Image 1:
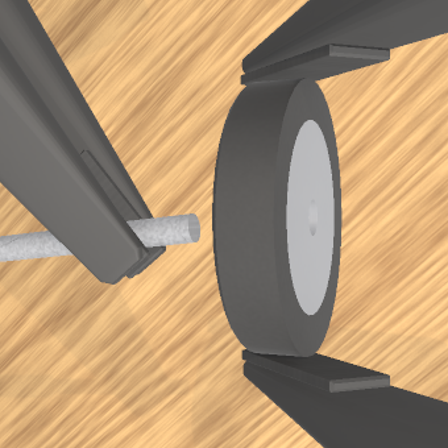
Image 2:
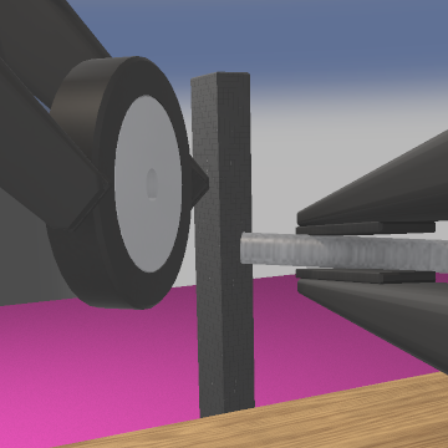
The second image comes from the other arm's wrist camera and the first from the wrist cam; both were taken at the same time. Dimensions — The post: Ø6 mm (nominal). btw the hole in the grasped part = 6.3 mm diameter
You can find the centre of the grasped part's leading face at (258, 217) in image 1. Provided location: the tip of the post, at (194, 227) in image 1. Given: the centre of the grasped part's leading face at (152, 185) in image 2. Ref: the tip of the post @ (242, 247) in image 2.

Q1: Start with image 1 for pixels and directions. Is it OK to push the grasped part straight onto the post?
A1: No. Swing the grasped part's tail end 6° toward the top of the picture, pivoting on its leading end. Shift the grasped part 0.6 mm toward the bottom of the picture and 11.4 mm to the far side. Then push it straight on.
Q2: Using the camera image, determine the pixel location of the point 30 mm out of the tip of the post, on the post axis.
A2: (341, 211)
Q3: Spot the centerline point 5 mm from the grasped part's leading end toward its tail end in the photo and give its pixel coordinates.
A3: (285, 217)
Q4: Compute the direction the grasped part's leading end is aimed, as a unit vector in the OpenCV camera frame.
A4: [-0.90, 0.00, 0.44]
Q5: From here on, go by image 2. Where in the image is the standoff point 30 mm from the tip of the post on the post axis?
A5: (93, 241)
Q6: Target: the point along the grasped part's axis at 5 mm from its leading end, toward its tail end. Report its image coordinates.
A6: (128, 185)
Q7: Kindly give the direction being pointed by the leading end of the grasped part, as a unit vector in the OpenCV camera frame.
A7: [0.95, 0.02, -0.30]
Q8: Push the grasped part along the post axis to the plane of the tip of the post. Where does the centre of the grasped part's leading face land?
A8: (244, 187)
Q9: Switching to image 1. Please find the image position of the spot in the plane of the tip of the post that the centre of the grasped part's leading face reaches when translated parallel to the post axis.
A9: (169, 227)
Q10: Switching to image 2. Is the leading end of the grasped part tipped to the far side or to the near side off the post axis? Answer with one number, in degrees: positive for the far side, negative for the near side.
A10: -6
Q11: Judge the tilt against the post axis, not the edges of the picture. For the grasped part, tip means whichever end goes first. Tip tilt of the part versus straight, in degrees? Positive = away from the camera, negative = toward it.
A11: -6°
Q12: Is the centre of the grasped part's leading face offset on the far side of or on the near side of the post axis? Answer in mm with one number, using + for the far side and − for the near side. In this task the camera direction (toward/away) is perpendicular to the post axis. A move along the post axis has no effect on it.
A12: -0.9
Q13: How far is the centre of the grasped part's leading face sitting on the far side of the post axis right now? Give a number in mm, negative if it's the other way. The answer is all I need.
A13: -0.9
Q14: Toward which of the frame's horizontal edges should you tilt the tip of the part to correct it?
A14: Toward the bottom edge
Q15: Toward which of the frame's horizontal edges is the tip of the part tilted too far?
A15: Toward the top edge
